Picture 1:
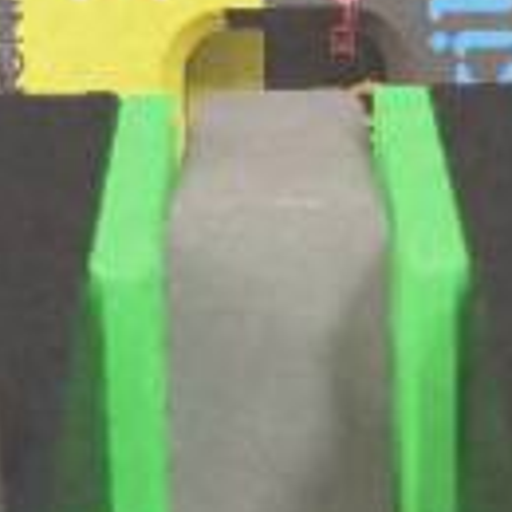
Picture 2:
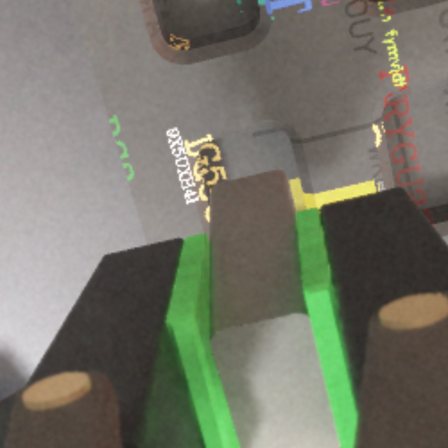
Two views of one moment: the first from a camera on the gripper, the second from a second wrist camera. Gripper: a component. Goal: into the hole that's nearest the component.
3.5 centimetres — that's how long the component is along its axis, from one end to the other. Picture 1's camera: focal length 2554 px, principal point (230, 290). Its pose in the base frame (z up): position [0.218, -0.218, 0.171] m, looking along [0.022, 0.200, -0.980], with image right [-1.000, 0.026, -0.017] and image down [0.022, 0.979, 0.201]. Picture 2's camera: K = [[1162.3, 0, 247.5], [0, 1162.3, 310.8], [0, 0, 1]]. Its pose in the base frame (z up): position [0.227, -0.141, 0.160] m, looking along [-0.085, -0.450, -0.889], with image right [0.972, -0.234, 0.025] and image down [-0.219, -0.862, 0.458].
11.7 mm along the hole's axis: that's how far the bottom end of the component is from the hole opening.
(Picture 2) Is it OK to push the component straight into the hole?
Yes. It's lined up and straight, so slide it straight in.
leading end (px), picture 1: (281, 230)
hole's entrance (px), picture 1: (287, 184)
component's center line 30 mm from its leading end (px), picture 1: (279, 358)
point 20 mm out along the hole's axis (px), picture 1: (289, 247)
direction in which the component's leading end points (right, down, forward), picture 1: [0.02, -0.20, 0.98]
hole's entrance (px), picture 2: (256, 203)
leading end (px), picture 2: (261, 235)
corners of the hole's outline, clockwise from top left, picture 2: (191, 148), (286, 125), (317, 255), (227, 276)
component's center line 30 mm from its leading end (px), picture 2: (274, 364)
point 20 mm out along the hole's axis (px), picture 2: (261, 271)
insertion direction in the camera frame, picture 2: [-0.03, -0.46, 0.89]
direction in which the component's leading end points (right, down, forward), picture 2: [-0.03, -0.46, 0.89]
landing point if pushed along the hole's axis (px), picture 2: (258, 198)
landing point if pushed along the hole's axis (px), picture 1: (280, 194)
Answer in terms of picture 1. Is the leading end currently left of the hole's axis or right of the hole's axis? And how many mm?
left, 0.4 mm
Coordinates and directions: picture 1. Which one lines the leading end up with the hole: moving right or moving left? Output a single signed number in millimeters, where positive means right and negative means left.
0.4
